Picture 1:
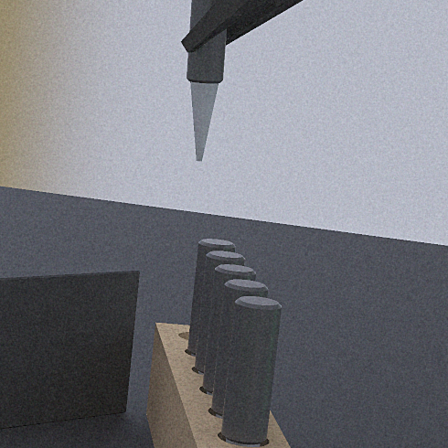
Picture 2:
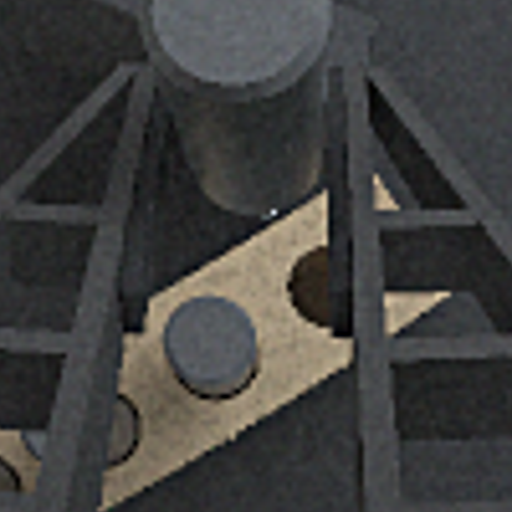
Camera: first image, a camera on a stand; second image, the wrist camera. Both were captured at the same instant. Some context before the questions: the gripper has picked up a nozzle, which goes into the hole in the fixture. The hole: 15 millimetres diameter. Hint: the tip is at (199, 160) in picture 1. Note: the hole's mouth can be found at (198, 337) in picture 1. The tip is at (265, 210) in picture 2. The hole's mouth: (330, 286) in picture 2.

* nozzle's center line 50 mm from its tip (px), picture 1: (208, 22)
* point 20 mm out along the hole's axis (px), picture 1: (203, 285)
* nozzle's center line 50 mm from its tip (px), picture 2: (246, 90)
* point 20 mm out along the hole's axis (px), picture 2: (339, 271)
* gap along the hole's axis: 67.7 mm
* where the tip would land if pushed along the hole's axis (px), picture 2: (258, 280)
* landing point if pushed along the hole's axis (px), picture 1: (180, 341)

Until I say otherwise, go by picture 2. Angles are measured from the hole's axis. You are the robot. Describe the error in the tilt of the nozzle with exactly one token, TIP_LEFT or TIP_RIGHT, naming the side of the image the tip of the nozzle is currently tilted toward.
TIP_RIGHT

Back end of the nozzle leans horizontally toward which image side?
Left

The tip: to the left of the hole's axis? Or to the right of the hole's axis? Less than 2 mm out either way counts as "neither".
left

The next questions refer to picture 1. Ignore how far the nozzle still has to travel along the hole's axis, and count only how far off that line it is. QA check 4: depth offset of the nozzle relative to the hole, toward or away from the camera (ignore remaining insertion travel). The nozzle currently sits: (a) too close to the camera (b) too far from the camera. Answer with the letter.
a

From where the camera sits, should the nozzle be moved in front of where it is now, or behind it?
behind
